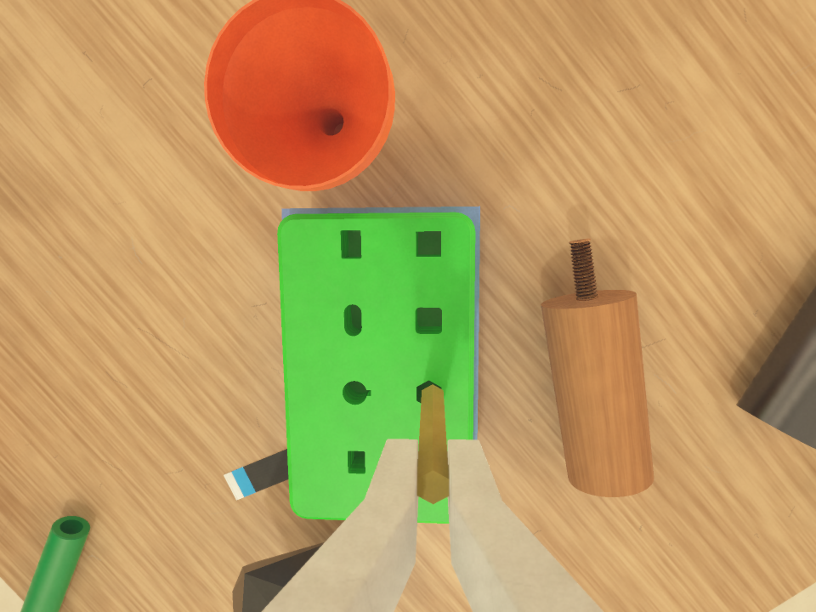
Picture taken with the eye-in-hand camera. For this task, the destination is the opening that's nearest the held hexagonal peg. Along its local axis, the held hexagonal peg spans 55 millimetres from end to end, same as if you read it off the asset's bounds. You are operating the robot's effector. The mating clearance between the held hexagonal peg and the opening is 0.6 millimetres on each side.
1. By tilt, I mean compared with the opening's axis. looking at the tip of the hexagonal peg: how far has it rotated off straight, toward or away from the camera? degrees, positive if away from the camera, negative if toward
-1.6°
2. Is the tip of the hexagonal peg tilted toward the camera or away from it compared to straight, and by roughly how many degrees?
Toward the camera, 1.6°
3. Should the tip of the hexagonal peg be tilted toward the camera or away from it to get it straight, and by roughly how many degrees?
Away from the camera, 1.6°
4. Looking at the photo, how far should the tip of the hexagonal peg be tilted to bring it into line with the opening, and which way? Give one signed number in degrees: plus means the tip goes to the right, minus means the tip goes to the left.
1.8°
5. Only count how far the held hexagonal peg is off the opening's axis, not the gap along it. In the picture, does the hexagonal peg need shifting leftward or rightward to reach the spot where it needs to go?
It needs shifting leftward.
